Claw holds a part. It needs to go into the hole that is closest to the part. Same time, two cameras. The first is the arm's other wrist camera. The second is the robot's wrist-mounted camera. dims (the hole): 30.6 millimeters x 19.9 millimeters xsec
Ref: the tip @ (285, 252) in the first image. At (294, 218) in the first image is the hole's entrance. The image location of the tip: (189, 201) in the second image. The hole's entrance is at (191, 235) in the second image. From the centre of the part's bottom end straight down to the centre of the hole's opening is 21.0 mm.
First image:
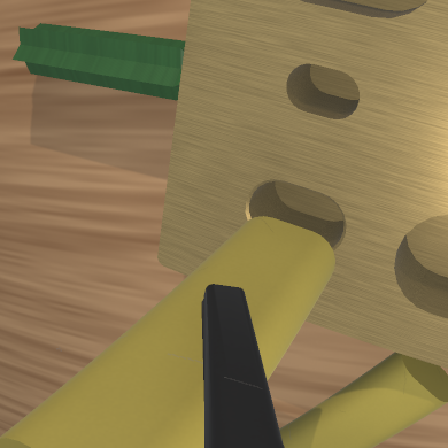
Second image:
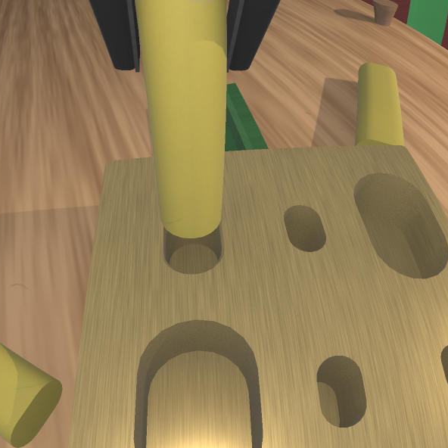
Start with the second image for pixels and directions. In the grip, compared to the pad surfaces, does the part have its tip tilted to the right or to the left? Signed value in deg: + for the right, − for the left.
4
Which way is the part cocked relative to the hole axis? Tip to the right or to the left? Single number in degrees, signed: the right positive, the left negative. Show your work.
Tip at (189, 201)
50 mm back along its center line: (182, 41)
If it were straight, that would be at (174, 42)
The difference has a component of 8.4 px to the right
At about 4.61 px/mm, that's 8.4 / 4.61 = 1.8 mm
Its rear end leans asin(1.8 / 50) = 2° that way, so its tip points to the left
So: -2
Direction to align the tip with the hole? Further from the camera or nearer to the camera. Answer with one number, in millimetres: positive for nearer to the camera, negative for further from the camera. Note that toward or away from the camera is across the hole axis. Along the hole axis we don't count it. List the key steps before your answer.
The second image: tip at (189, 201), hole at (191, 235)
The first image: tip at (285, 252), hole at (294, 218)
Let g be the gap along the axis, d the offset away from the second image's camera, and s the offset to the right in the second image
s ≈ 0.2 mm
In the second image it looks 10.0 mm out along the axis: 0.63 g + 0.78 d = 10.0
In the first image it looks 3.7 mm across the axis (right is positive): -0.93 d - 0.38 s = 3.7
Solving: g = 20.9 mm, d = -4.1 mm
So: -4.1
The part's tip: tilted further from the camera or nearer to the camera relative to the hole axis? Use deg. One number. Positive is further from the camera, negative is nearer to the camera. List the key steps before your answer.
Tip at (189, 201)
50 mm back along its center line: (182, 41)
If it were straight, that would be at (174, 42)
The difference has a component of 0.7 px further from the camera
At about 1.72 px/mm, that's 0.7 / 1.72 = 0.4 mm
Its rear end leans asin(0.4 / 50) = 0° that way
So: 0
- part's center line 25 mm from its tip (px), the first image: (250, 295)
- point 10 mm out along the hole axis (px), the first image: (284, 232)
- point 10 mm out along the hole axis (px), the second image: (190, 215)
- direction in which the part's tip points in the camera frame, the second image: [0.12, 0.65, 0.75]
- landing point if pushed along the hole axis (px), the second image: (192, 244)
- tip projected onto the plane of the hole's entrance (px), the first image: (307, 222)
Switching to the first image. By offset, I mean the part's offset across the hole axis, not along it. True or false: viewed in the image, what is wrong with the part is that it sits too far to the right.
True
